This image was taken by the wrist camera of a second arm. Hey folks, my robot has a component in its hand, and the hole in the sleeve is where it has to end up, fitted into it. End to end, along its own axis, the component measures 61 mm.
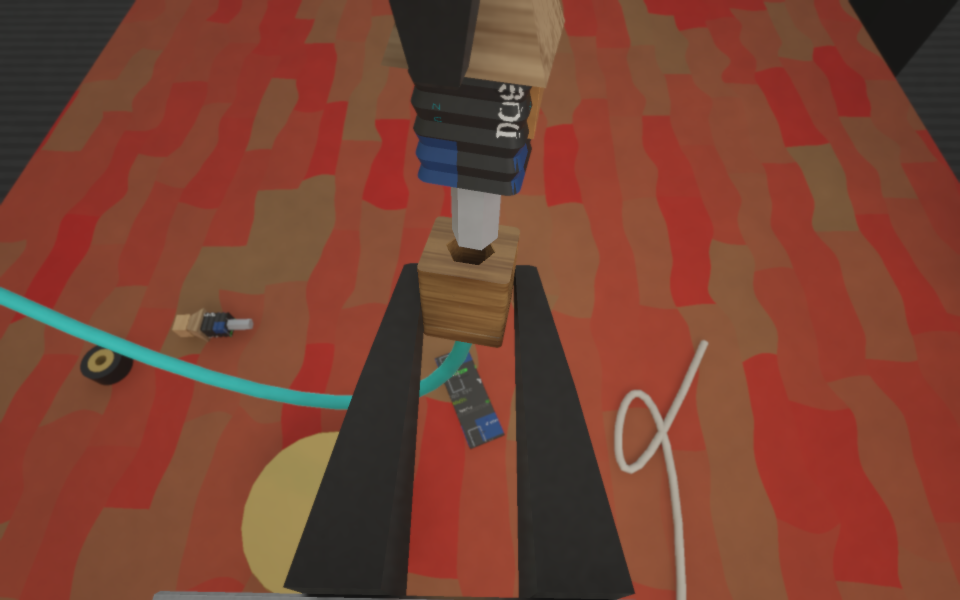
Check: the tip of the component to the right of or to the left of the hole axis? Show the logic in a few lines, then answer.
Tip at [474, 234], hole at [470, 248]
Gap along the axis ≈ 8.9 mm
Pushed straight in, it lands at [473, 265]
Its miss has a component of 3.6 px right
Scale that way ≈ 4.47 px/mm
Offset = 3.6 / 4.47 = 0.8 mm
Answer: Right

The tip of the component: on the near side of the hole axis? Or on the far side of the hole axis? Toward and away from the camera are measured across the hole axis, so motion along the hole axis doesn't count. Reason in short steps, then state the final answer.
Tip at [474, 234], hole at [470, 248]
Gap along the axis ≈ 8.9 mm
Pushed straight in, it lands at [473, 265]
Its miss has a component of 17.6 px to the near side
Scale that way ≈ 3.12 px/mm
Offset = 17.6 / 3.12 = 5.6 mm
Answer: Near side

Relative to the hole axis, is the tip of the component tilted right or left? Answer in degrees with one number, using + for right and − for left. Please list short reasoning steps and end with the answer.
Tip at [474, 234]
30 mm back along its center line: [477, 94]
If it were straight, that would be at [479, 90]
The difference has a component of 1.5 px left
At about 6.38 px/mm, that's 1.5 / 6.38 = 0.2 mm
Its tail end leans asin(0.2 / 30) = 0° that way
Answer: 0

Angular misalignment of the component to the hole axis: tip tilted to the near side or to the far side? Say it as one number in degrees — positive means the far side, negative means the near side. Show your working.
If it were straight, the component would be seen about 49° from end-on
It's seen about 46° from end-on
Its tail end leans 49 - 46 = 3° to the near side, so its tip points to the far side
Answer: 3

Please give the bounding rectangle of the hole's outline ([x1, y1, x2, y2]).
[447, 232, 493, 264]

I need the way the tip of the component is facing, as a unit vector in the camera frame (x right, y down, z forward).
[-0.02, 0.61, 0.80]

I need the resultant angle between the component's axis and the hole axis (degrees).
3 degrees
